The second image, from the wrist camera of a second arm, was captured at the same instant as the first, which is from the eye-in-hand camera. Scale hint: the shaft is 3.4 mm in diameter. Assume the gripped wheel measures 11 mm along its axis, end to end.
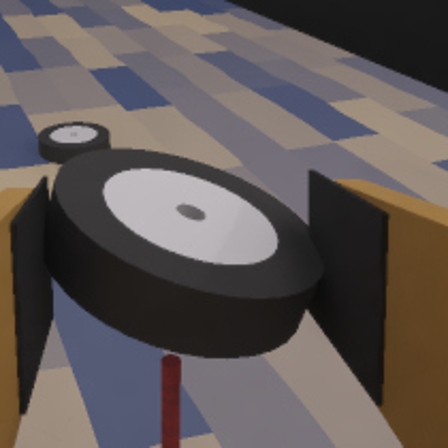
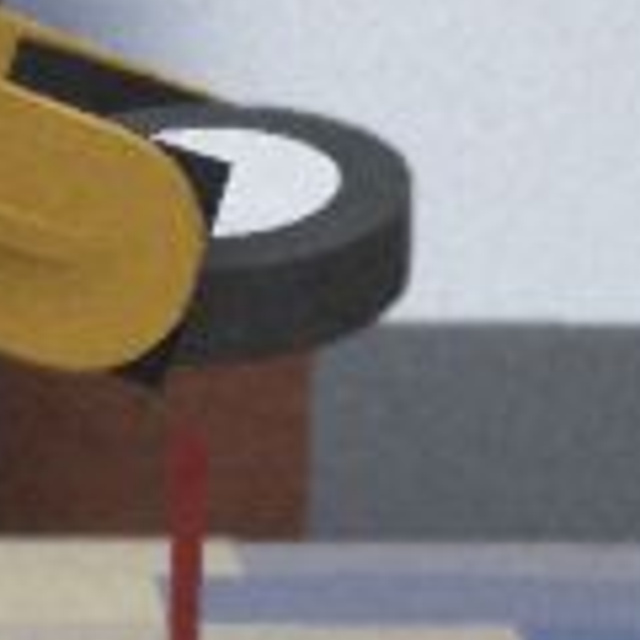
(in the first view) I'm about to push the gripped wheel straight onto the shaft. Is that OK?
Not yet. Swing the gripped wheel's rear end 17° to the left, pivoting on its leading end. Move the gripped wheel 1.2 mm toward the viewer. Then push it straight on.
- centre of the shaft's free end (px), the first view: (170, 360)
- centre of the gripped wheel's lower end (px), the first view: (170, 269)
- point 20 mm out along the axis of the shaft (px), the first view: (171, 260)
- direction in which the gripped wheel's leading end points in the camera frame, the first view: [-0.27, 0.88, 0.40]
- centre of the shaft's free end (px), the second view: (191, 431)
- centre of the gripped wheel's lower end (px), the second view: (207, 273)
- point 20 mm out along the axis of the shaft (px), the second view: (197, 249)
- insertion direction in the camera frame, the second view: [-0.02, 0.99, 0.16]
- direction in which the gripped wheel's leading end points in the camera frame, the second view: [0.06, 0.90, 0.43]
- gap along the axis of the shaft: 17.4 mm
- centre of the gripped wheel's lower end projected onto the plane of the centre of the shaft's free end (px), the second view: (202, 431)
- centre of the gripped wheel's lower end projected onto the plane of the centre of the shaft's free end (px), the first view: (170, 356)
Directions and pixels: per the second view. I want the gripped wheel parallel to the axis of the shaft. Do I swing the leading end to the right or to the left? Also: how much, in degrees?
left, 3°
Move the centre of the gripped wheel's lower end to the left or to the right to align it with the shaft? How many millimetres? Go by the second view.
left, 1.2 mm
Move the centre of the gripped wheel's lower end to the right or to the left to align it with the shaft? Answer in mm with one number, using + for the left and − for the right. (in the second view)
1.2
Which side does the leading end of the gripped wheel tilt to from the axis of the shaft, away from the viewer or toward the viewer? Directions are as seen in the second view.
away
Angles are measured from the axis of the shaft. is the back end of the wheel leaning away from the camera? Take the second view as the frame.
no
